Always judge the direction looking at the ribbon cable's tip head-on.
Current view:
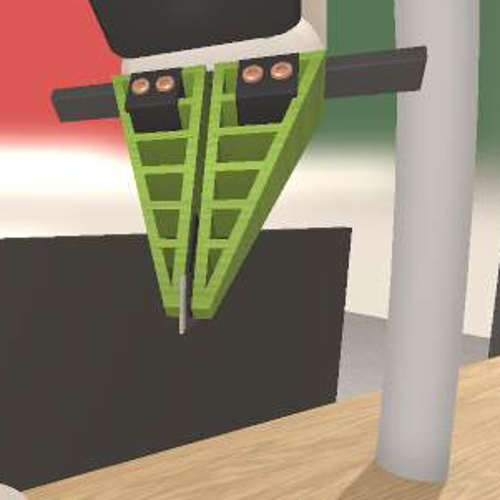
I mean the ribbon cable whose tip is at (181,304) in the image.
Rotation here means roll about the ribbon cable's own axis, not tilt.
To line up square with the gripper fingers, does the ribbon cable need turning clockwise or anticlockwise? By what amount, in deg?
0°
